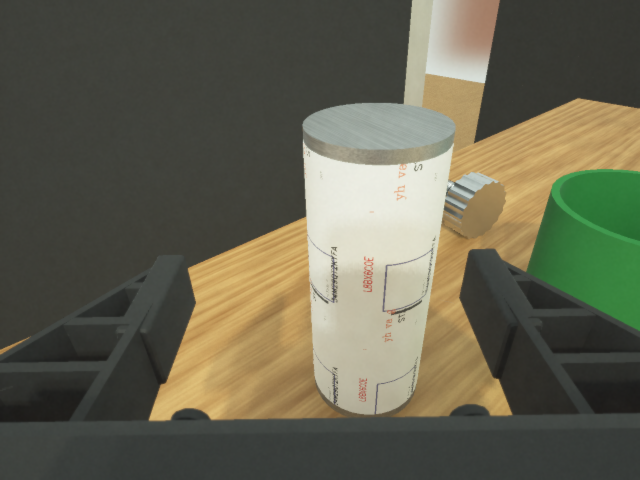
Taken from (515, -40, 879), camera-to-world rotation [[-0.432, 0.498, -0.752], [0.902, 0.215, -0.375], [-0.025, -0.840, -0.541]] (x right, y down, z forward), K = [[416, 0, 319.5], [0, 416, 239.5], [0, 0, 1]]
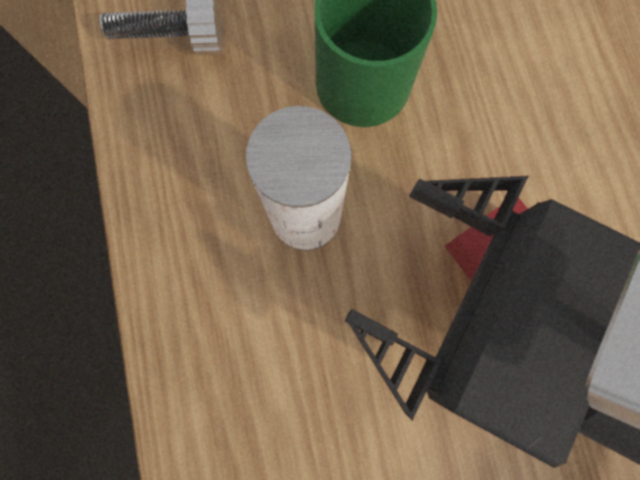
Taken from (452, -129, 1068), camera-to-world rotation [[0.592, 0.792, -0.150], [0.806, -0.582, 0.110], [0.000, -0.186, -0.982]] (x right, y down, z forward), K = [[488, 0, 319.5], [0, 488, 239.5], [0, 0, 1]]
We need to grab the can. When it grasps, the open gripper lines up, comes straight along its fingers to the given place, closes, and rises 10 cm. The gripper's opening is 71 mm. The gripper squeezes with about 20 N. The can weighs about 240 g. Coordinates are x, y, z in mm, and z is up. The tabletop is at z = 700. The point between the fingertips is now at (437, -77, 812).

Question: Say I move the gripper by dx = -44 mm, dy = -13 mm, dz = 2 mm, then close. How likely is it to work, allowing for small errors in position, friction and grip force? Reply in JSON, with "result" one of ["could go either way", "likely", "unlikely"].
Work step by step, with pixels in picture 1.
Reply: Open fingertips: (244, 194) and (448, 189)
Their height above the table: 115 mm
Way in: clear.
The fingers overlap it by 12 mm from their tips.
They meet a corner or a slope.
That's too steep for friction to hold.
Answer: {"result": "unlikely"}

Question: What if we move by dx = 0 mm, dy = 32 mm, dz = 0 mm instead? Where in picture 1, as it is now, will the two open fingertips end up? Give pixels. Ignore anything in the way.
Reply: (299, 314) and (605, 308)

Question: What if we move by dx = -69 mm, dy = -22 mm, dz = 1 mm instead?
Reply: (262, 167) and (437, 163)
